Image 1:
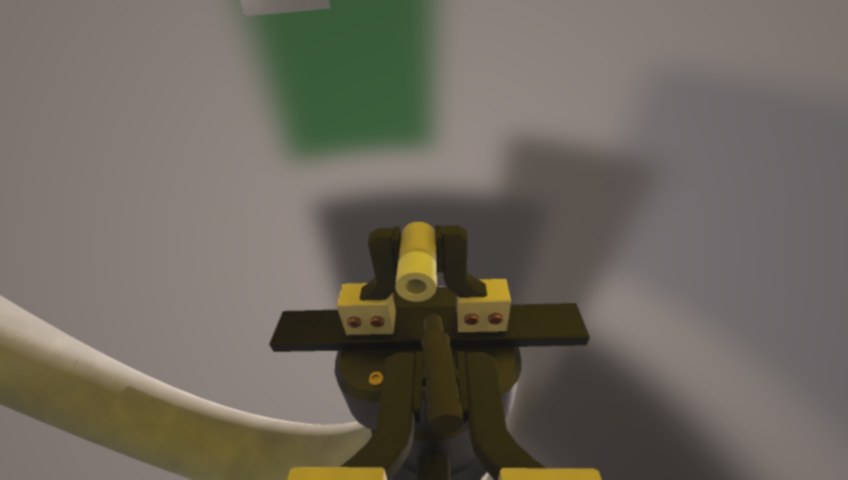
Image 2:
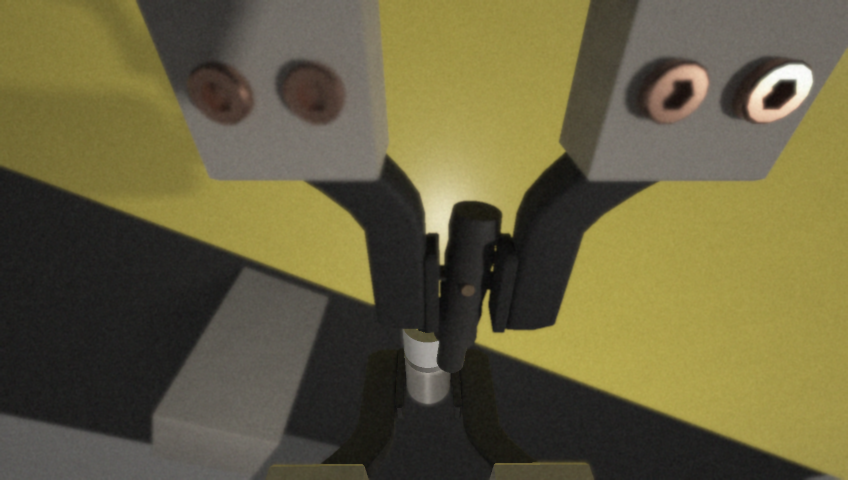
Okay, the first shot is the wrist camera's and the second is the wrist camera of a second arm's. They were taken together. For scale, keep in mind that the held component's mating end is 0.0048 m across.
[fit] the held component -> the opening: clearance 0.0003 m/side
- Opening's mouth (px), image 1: [415, 287]
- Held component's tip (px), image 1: [432, 320]
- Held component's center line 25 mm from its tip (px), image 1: [443, 404]
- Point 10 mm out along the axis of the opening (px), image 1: [414, 318]
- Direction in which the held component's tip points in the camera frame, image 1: [-0.08, -0.53, 0.85]
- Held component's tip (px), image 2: [449, 362]
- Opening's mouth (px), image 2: [427, 321]
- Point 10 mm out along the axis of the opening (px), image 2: [427, 285]
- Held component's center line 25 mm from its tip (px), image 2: [472, 238]
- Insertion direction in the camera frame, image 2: [0.01, 0.80, 0.60]
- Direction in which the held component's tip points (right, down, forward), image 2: [-0.09, 0.86, 0.50]
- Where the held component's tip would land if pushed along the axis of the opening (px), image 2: [449, 368]
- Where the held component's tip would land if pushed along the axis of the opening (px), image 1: [432, 315]

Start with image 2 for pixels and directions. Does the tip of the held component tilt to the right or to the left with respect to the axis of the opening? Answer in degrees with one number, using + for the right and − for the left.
-5

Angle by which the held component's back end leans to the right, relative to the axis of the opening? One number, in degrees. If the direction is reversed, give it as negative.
5

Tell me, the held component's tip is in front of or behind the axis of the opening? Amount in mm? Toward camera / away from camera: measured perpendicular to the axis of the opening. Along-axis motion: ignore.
In front, 11 mm

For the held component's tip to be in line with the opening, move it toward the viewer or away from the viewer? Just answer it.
Away

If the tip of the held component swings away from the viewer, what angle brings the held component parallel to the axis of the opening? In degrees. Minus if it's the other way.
6

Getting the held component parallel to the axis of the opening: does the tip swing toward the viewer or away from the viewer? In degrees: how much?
Away, 6°
